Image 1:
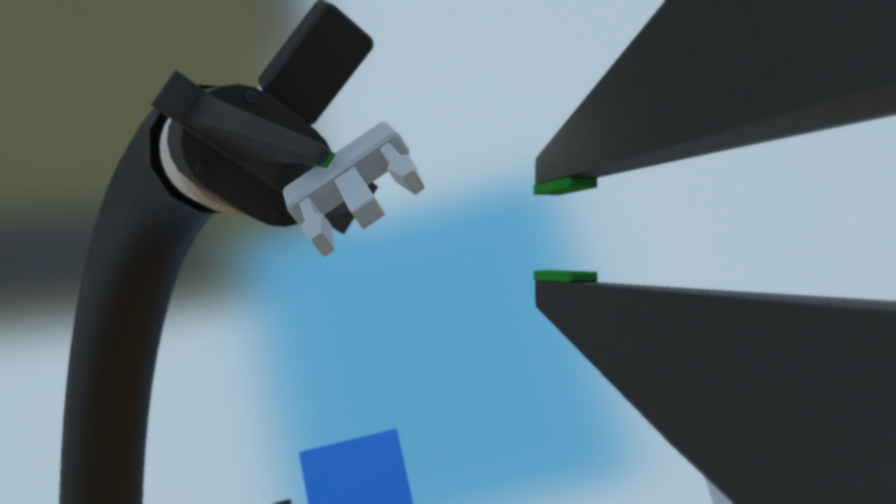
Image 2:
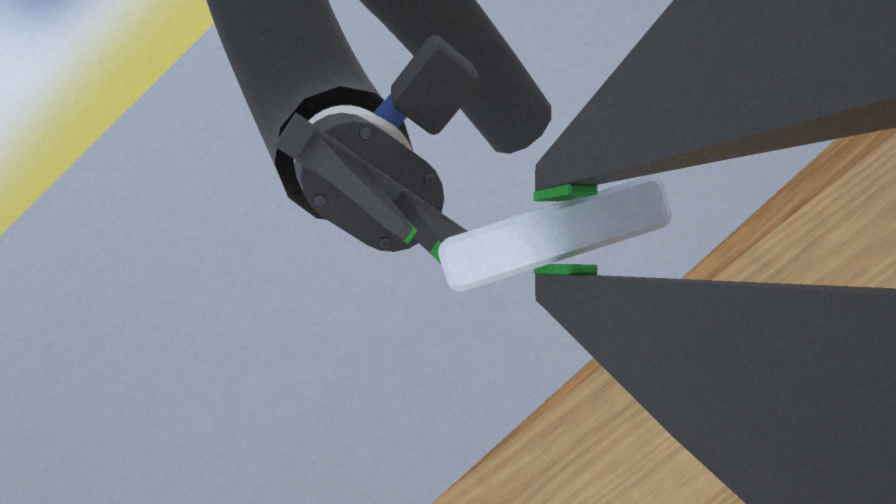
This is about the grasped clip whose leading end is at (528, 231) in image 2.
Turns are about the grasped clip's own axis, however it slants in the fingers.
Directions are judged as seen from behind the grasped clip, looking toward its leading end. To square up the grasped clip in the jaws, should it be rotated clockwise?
Yes

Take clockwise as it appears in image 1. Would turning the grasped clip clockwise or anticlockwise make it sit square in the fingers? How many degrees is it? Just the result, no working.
Anticlockwise, 18°

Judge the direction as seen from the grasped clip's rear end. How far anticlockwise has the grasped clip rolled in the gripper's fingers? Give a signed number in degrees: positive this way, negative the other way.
+18

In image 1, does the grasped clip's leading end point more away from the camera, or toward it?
Toward

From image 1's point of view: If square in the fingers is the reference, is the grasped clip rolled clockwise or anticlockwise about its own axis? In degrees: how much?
Clockwise, 18°
